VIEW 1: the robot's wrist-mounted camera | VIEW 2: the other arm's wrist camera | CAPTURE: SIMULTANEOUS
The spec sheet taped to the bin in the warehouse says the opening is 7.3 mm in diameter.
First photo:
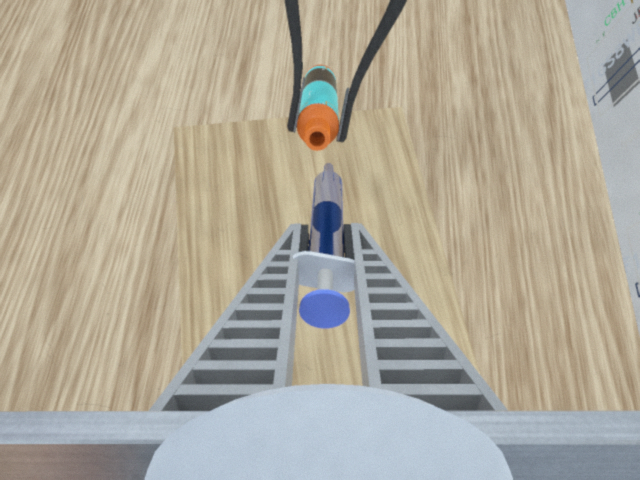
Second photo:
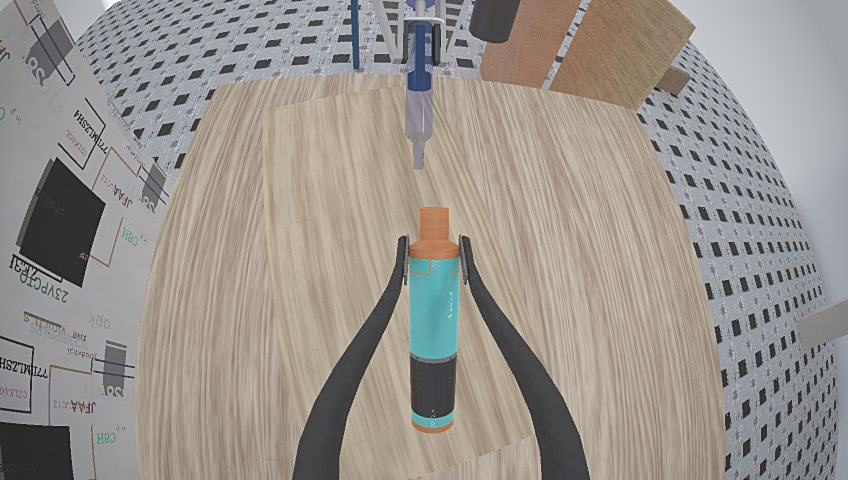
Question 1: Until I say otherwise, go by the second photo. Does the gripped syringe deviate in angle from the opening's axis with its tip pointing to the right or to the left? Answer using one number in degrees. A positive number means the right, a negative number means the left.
-0.4
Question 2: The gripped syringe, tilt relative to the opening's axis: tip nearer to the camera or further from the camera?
nearer
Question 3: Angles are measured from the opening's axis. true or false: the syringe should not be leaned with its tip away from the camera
false
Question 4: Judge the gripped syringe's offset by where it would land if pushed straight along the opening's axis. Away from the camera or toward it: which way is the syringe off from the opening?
away
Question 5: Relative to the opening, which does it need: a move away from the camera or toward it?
toward
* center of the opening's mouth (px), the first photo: (317, 139)
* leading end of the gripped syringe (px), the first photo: (328, 166)
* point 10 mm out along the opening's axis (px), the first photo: (316, 147)
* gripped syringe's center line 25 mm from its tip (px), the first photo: (327, 197)
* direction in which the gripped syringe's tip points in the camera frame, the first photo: [0.03, -0.61, 0.80]
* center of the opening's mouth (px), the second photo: (434, 207)
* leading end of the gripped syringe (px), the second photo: (418, 169)
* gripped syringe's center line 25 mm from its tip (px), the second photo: (419, 111)
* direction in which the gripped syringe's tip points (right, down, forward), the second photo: [-0.01, 1.00, 0.09]
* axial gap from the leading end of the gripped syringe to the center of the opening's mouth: 15.7 mm
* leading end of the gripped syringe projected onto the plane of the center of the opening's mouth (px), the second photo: (418, 207)
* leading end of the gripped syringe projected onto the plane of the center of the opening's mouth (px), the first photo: (328, 152)
